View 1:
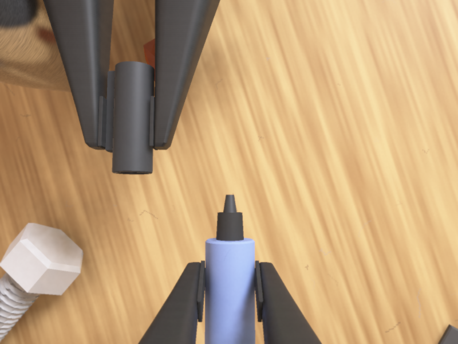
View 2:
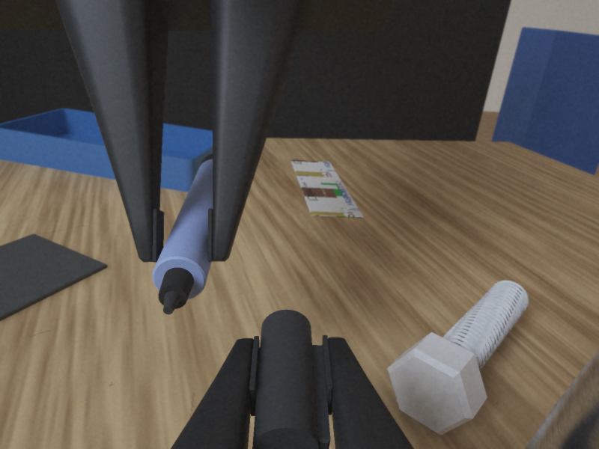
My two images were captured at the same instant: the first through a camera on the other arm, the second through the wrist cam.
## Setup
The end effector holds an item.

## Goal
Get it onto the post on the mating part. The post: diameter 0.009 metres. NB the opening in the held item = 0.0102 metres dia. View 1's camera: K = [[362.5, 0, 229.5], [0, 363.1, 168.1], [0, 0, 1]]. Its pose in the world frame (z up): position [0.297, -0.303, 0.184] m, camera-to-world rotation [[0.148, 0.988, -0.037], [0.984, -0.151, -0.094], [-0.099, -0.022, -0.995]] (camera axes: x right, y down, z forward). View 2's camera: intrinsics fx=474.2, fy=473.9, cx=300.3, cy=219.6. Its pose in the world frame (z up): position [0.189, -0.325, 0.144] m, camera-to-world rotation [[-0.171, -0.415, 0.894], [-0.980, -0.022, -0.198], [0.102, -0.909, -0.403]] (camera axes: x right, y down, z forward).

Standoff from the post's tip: 7.1 mm
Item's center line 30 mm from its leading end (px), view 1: (134, 84)
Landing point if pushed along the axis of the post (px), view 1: (132, 194)
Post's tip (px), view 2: (168, 310)
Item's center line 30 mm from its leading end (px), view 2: (285, 425)
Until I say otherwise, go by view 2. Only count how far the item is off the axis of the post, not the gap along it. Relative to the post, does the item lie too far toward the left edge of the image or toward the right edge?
It lies too far toward the right edge.
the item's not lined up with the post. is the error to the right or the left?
to the right
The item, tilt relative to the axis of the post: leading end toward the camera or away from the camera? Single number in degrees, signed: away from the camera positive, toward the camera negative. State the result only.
0
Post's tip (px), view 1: (230, 194)
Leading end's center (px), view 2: (286, 328)
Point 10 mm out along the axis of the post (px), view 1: (230, 164)
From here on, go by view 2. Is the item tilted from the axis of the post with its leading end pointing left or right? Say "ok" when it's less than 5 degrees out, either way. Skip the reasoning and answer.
ok
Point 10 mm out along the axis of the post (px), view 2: (159, 335)
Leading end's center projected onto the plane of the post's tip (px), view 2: (286, 311)
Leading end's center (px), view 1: (132, 173)
